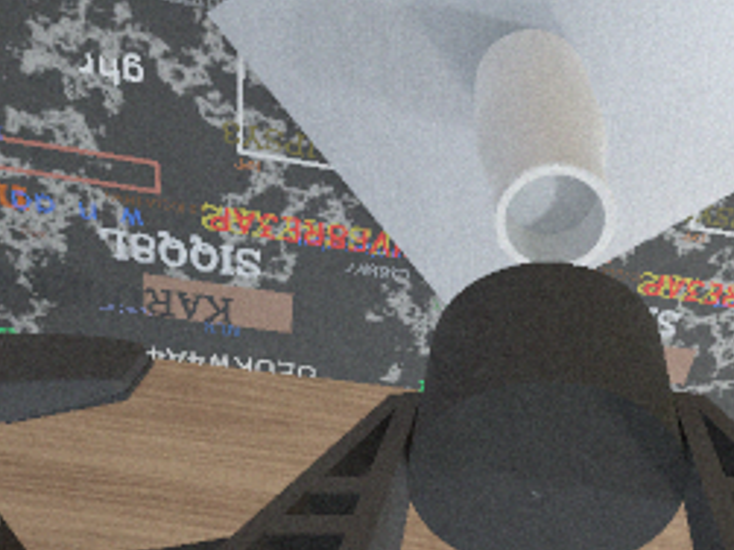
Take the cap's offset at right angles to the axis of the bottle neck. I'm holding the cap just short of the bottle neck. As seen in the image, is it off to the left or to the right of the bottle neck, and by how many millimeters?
To the left, 5.1 mm
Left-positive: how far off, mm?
5.1 mm
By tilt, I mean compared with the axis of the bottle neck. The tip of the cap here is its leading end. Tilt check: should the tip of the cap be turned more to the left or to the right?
left
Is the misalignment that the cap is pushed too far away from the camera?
No
